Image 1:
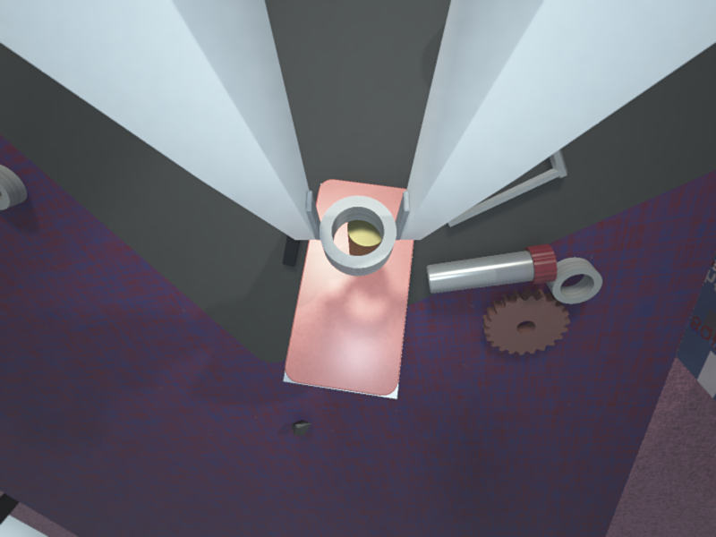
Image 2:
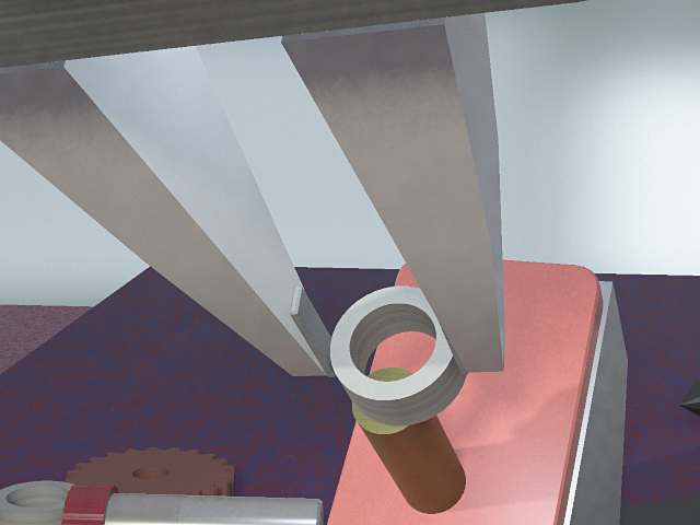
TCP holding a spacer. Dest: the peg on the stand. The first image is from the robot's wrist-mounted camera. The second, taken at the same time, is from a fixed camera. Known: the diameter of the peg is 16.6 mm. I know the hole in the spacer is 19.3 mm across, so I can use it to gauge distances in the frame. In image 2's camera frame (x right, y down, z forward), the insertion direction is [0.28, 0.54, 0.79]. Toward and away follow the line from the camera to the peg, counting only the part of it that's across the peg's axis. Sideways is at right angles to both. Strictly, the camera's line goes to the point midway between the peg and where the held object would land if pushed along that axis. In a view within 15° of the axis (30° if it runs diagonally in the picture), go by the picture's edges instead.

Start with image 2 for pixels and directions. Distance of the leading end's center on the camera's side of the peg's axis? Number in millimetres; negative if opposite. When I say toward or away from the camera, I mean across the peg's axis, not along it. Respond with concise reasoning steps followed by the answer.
Image 2: leading end at (406, 369), peg at (387, 400)
Image 1: leading end at (357, 242), peg at (367, 226)
Let g be the gap along the axis, d the offset away from image 2's camera, and s the offset to the right in image 2
s ≈ 6.9 mm
In image 2 it looks 4.0 mm out along the axis: 0.51 g + 0.86 d - 0.02 s = 4.0
In image 1 it looks -6.3 mm out along the axis: 0.38 g - 0.76 d - 0.53 s = -6.3
Solving: g = 1.2 mm, d = 4.1 mm
=> -4.1
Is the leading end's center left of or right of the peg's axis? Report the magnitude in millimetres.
right, 6.9 mm
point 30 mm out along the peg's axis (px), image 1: (369, 191)
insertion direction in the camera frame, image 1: [0.00, 0.25, 0.97]
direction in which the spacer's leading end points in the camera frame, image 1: [0.00, 0.25, 0.97]
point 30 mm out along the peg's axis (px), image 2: (350, 333)
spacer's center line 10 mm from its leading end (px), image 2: (395, 347)
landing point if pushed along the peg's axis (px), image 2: (407, 371)
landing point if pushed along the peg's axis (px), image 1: (357, 243)
